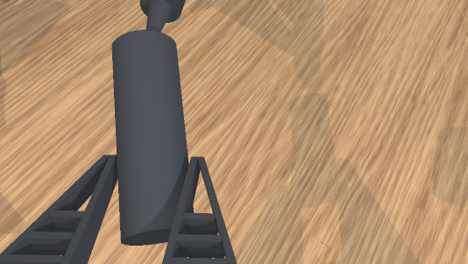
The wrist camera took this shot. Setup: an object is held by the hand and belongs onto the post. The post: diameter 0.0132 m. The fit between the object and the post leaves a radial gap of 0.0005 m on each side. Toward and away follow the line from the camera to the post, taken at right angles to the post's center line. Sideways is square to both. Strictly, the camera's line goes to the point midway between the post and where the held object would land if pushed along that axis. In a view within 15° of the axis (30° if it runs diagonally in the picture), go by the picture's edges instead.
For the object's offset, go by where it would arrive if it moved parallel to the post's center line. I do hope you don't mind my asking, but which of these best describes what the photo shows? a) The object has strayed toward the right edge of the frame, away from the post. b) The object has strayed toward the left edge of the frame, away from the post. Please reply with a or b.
b

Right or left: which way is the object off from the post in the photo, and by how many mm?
Left, 0.8 mm

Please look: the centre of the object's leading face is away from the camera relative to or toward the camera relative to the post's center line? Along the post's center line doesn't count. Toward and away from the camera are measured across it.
Toward

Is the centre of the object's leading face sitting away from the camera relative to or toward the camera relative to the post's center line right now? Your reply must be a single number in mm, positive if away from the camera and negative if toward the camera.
-2.0

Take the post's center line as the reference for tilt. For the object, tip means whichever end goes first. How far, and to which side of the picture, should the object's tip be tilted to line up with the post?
18° to the right

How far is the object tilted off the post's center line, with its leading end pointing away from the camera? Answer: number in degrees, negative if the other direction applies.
-9

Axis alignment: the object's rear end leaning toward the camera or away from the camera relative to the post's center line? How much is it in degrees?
Away, 9 degrees

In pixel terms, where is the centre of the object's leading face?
(144, 46)

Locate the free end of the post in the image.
(153, 30)

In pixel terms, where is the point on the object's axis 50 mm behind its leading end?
(159, 235)

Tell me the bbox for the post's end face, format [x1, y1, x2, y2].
[146, 25, 160, 35]

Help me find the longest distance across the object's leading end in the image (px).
64 px

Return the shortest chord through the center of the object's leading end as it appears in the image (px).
32 px

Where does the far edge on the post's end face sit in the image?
(151, 35)

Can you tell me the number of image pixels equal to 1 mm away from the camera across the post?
2.5

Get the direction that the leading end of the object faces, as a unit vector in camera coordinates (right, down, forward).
[-0.20, -0.90, 0.38]

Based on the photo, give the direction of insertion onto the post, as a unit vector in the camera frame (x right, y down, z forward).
[0.01, -0.78, 0.62]

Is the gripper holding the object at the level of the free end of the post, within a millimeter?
No

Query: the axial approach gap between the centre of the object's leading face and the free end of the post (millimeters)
8.6 mm

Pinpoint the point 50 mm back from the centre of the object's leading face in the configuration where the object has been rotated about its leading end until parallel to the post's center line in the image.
(88, 220)

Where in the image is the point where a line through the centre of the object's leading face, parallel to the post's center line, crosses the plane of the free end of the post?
(151, 24)
